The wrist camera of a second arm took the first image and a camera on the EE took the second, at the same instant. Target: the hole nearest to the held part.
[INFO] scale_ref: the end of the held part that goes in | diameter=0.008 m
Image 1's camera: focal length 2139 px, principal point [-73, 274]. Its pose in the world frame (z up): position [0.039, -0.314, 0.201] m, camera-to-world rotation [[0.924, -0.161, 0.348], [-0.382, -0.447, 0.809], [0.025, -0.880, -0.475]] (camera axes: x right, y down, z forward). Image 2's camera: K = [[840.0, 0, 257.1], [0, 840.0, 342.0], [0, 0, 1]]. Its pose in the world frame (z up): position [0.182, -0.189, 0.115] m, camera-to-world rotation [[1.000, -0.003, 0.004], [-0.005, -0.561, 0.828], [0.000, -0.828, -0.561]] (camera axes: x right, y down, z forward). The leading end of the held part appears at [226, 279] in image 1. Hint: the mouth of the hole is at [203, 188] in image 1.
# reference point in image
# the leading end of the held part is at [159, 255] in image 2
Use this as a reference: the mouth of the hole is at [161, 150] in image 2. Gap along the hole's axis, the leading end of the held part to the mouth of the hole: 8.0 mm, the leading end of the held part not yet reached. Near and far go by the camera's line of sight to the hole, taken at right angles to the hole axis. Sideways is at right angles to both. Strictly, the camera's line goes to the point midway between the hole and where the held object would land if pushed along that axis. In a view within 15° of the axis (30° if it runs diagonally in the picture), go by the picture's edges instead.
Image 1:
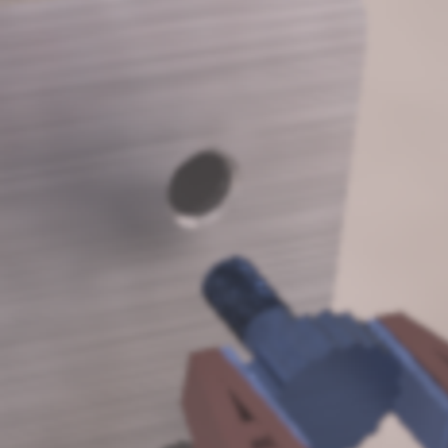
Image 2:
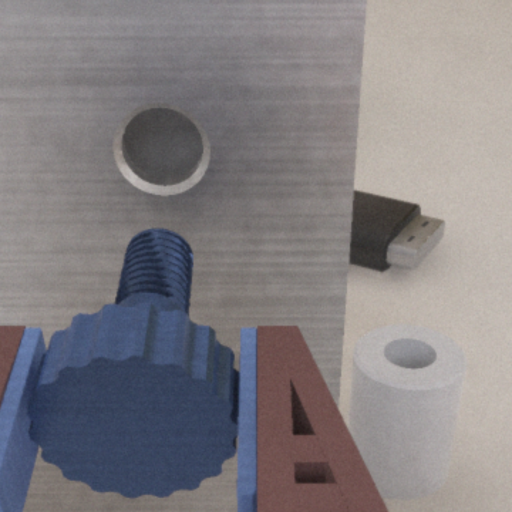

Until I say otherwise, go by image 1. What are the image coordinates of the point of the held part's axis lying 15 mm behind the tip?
[283, 347]
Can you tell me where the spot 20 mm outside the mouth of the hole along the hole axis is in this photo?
[282, 255]
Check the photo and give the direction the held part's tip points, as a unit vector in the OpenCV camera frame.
[-0.37, -0.56, 0.74]
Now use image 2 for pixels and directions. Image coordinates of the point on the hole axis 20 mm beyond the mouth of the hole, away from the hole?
[143, 227]
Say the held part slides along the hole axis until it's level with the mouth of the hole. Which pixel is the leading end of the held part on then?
[165, 224]
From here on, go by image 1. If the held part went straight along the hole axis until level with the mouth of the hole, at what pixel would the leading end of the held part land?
[196, 252]
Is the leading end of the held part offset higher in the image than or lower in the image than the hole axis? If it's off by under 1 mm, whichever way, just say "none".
lower
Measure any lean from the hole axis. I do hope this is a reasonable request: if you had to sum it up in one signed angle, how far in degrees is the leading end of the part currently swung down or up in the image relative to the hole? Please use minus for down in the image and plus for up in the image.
+6°
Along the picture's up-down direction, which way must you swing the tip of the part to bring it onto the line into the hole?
Downward
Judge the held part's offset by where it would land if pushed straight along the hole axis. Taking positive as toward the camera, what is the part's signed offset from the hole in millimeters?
-6.4 mm
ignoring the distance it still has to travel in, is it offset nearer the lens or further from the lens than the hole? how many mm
further from the lens, 6.4 mm
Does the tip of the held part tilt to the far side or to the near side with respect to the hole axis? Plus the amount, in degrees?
5° to the near side
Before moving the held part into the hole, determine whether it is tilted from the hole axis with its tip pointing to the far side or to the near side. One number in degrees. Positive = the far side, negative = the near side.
-5
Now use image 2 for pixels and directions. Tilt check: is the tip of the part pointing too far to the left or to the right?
left
